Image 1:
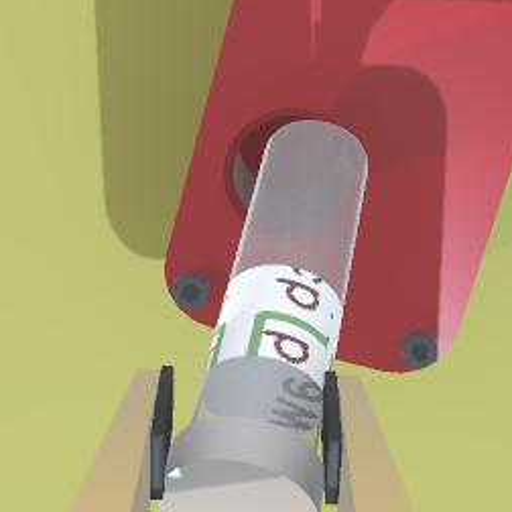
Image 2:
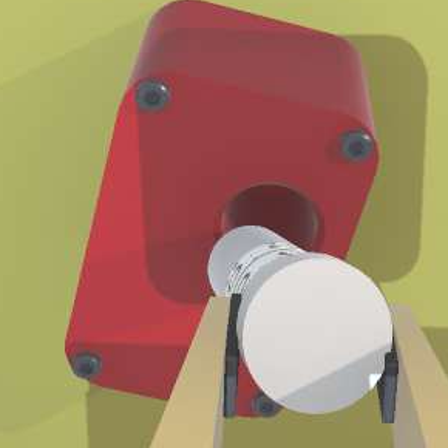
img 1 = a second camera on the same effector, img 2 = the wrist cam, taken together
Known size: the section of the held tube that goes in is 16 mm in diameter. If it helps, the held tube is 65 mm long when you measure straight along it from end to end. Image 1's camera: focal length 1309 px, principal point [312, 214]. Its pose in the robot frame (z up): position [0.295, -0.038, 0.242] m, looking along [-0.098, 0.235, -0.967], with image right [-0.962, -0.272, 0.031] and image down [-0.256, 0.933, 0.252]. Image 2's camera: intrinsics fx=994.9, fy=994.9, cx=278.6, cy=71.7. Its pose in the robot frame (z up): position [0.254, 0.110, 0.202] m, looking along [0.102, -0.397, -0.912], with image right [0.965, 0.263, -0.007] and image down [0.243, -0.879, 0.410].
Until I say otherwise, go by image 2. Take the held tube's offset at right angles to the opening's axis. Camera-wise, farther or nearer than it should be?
Farther

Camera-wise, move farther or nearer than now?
Nearer

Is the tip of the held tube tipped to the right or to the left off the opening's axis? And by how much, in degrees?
8° left

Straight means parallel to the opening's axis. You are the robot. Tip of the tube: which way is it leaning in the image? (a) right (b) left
b

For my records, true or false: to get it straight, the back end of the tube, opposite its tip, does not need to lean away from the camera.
False

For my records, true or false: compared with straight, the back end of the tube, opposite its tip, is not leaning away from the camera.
True

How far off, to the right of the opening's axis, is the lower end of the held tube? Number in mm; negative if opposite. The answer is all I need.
-3

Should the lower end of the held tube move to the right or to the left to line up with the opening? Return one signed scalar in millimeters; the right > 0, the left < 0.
3
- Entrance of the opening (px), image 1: [292, 175]
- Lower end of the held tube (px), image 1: [317, 157]
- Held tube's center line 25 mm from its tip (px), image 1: [291, 270]
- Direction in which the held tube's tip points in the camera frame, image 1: [0.15, -0.67, 0.73]
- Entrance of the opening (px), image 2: [269, 230]
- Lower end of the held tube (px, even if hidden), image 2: [249, 267]
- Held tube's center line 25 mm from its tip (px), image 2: [269, 287]
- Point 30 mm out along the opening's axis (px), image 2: [266, 330]
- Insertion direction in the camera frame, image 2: [0.01, -0.41, 0.91]
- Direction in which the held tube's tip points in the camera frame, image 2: [-0.16, 0.06, 0.98]
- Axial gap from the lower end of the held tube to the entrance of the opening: 6 mm
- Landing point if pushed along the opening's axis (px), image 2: [250, 248]
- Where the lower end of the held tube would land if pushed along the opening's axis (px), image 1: [315, 149]
